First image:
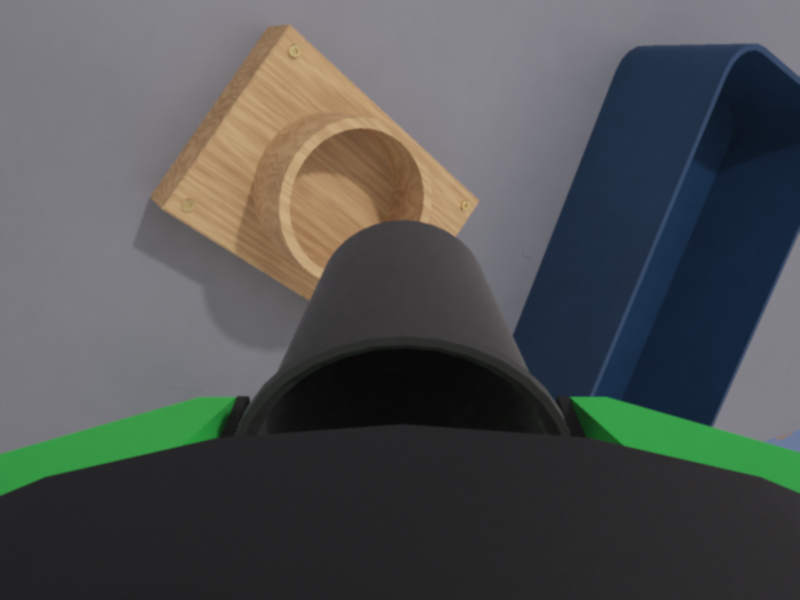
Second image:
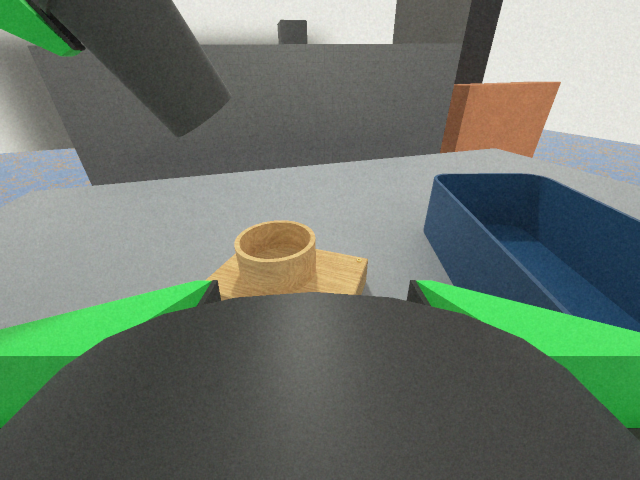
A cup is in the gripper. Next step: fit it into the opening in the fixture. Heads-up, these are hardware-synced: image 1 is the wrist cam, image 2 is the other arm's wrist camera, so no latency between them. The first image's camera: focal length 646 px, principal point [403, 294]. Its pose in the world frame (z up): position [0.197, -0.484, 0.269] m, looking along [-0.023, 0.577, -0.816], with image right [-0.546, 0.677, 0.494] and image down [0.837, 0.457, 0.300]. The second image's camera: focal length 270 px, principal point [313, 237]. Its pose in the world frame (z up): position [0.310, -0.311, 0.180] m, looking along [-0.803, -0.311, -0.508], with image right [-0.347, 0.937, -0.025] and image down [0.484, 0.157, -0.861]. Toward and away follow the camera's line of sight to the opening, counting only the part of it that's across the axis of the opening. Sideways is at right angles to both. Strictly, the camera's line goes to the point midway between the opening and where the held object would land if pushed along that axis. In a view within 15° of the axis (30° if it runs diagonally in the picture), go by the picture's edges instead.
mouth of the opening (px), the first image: [360, 204]
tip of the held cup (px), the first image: [402, 301]
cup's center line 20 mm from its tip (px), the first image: [402, 350]
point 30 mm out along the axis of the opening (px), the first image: [408, 225]
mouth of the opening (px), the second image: [275, 238]
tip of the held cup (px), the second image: [203, 115]
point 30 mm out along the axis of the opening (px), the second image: [270, 195]
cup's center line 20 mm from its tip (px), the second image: [170, 73]
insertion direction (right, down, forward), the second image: [0.03, 0.86, 0.51]
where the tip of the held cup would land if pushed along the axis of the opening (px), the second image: [231, 248]
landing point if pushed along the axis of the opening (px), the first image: [274, 221]
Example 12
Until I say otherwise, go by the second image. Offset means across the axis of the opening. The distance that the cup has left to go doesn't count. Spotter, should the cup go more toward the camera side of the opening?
No
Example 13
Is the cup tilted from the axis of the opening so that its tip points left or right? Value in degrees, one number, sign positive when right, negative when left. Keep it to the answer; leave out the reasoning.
29
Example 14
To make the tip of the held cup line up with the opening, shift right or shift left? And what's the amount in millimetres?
27.7 mm right
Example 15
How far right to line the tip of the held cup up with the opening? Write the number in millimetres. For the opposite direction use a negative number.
27.7
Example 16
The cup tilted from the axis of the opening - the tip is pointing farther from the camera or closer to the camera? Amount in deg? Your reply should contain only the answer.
6° farther
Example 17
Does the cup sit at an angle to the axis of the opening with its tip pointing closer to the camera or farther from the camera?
farther
